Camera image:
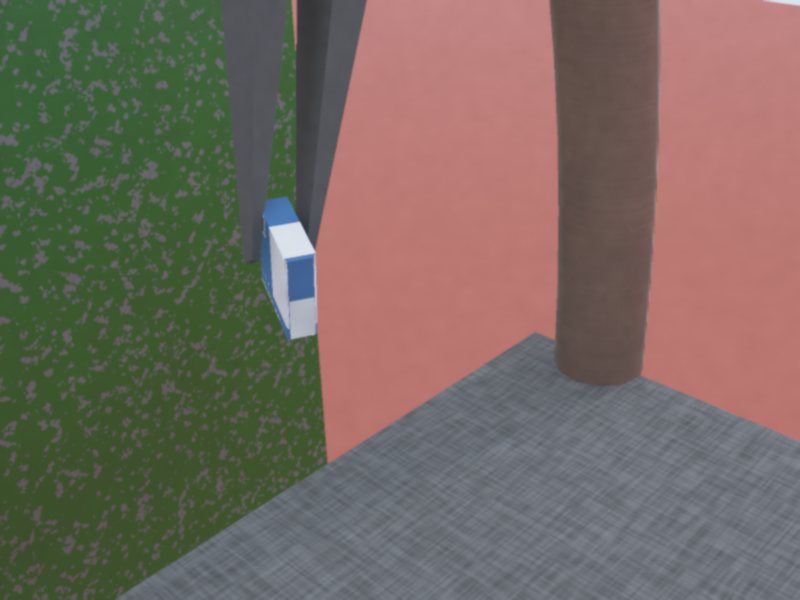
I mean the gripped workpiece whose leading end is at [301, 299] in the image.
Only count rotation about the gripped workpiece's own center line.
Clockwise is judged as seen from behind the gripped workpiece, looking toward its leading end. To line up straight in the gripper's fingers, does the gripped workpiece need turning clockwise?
No

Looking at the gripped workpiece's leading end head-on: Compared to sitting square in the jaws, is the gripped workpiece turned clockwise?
No

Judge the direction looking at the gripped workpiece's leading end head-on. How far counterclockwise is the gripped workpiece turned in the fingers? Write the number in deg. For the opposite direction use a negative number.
22.1

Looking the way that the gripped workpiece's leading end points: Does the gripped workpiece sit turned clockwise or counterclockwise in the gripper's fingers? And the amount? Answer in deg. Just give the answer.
22.1° clockwise
